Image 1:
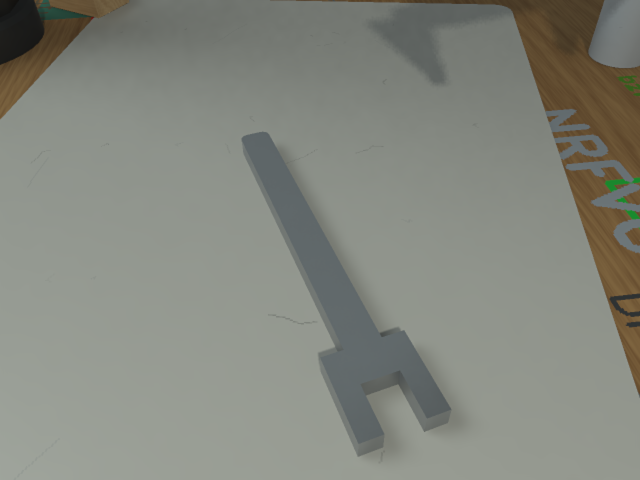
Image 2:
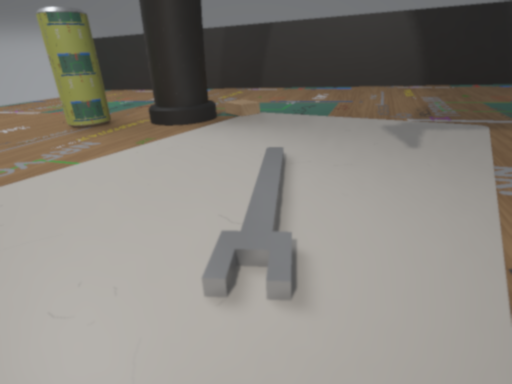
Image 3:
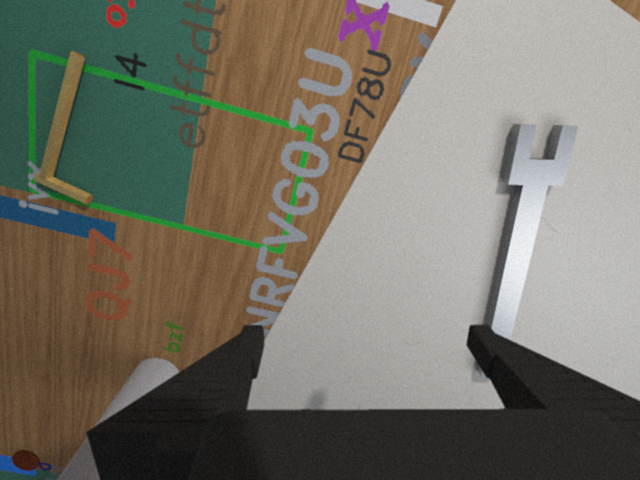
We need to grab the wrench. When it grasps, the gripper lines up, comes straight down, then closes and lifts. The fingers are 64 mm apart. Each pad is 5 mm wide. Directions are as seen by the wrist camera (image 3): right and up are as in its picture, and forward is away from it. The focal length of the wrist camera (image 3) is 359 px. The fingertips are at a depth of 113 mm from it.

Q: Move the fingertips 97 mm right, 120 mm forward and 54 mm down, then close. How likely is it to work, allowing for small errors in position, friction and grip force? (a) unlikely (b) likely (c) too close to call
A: c

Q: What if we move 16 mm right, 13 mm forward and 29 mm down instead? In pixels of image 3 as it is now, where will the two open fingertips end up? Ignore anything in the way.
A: (314, 407) and (496, 406)

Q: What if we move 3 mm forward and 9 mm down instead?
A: (265, 361) and (463, 360)

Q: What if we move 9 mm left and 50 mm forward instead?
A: (261, 305) and (402, 305)

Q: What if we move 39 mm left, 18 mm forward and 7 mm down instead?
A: (164, 341) and (340, 341)

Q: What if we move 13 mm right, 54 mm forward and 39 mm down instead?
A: (310, 388) and (448, 387)

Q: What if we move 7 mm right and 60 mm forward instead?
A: (298, 302) and (430, 301)
